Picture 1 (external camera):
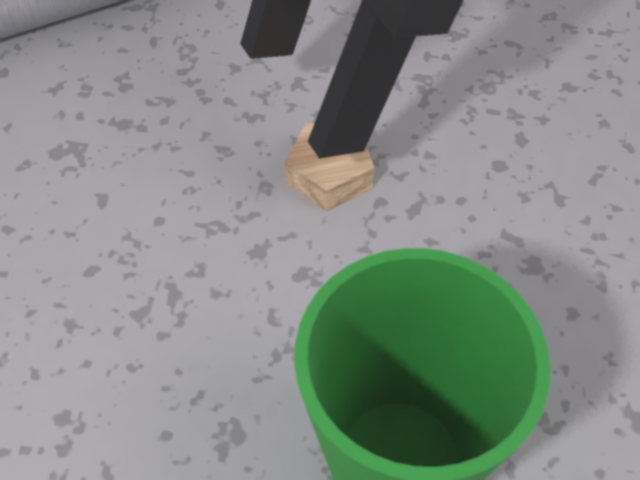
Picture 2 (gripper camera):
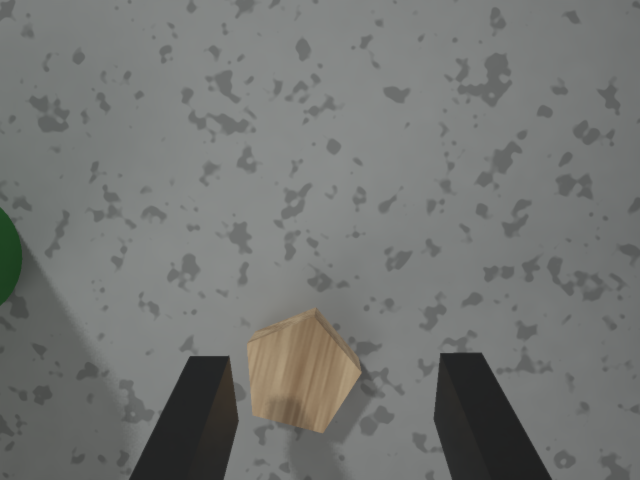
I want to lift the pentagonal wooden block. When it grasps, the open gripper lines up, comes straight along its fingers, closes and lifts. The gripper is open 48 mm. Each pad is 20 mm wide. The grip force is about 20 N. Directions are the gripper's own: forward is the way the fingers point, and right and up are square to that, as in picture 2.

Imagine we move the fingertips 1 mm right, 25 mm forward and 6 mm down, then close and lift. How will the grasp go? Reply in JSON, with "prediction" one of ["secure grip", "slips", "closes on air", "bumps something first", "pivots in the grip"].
{"prediction": "bumps something first"}

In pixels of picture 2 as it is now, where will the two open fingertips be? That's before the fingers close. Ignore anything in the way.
[257, 341] and [414, 339]
